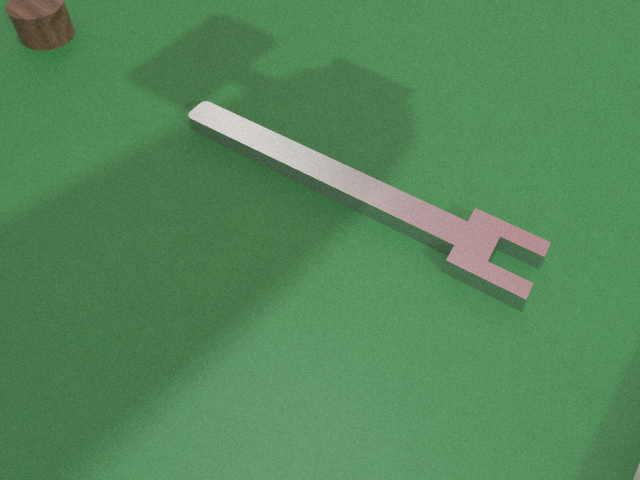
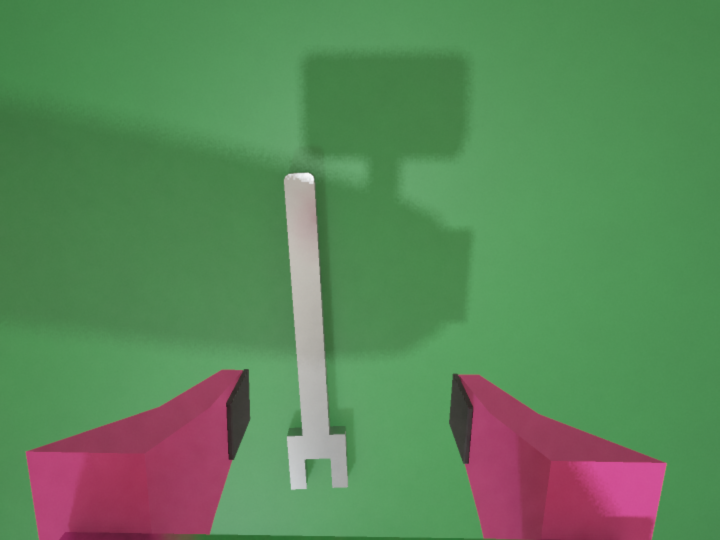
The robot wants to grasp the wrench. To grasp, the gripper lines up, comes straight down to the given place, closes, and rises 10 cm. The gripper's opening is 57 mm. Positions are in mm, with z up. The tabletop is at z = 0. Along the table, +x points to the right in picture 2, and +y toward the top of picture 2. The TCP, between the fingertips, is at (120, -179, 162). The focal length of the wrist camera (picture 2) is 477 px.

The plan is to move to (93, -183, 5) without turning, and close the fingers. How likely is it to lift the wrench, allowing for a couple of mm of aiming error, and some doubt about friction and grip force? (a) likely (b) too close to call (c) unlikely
a

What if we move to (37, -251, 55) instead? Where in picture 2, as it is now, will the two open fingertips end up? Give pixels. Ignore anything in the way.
(144, 420) and (251, 422)

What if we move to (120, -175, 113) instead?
(277, 323) and (426, 326)

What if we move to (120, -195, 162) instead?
(252, 443) and (448, 446)

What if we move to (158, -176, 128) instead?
(377, 339) and (538, 342)

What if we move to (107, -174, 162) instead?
(202, 377) and (405, 381)

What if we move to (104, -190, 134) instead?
(220, 385) and (385, 388)
